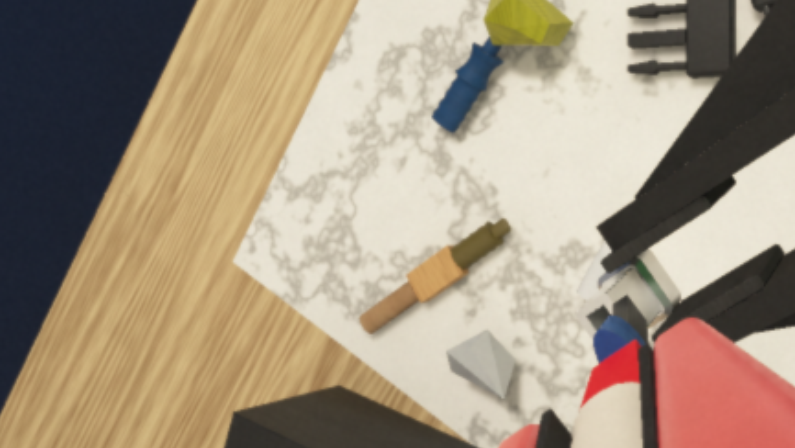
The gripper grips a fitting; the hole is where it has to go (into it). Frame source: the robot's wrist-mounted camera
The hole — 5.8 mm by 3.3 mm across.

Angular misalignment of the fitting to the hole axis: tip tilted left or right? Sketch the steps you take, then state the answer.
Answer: Tip at (629, 311)
30 mm back along its center line: (632, 391)
If it were straight, that would be at (562, 386)
The difference has a component of 66.9 px right
At about 8.07 px/mm, that's 66.9 / 8.07 = 8.3 mm
Its back end leans asin(8.3 / 30) = 16° that way, so its tip points left
=> Left

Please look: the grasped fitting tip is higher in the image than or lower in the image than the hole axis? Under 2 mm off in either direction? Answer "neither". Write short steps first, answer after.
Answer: Tip at (629, 311), hole at (605, 326)
Gap along the axis ≈ 0.8 mm
Pushed straight in, it lands at (631, 310)
Its miss has a component of 18.5 px up in the image
Scale that way ≈ 6.4 px/mm
Offset = 18.5 / 6.4 = 2.9 mm
=> Higher

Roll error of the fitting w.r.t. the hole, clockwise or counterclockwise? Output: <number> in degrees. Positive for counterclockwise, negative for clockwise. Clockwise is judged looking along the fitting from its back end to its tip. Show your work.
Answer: Across its tip, its midline runs from (622, 316) to (637, 307)
Matched to the hole, that would run from (622, 317) to (637, 306)
So it's rolled about 1° clockwise
=> -1

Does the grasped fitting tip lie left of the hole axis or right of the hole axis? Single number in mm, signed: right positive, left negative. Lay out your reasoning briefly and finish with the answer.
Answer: Tip at (629, 311), hole at (605, 326)
Gap along the axis ≈ 0.8 mm
Pushed straight in, it lands at (631, 310)
Its miss has a component of 25.4 px right
Scale that way ≈ 6.46 px/mm
Offset = 25.4 / 6.46 = 3.9 mm
=> 3.9

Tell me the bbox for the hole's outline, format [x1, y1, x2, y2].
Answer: [586, 305, 625, 347]

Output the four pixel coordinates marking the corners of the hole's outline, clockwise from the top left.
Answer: (586, 316), (603, 305), (625, 336), (608, 347)

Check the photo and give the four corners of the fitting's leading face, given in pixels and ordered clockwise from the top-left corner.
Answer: (612, 303), (627, 293), (646, 320), (632, 330)

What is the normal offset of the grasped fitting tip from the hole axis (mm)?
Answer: 4.9 mm
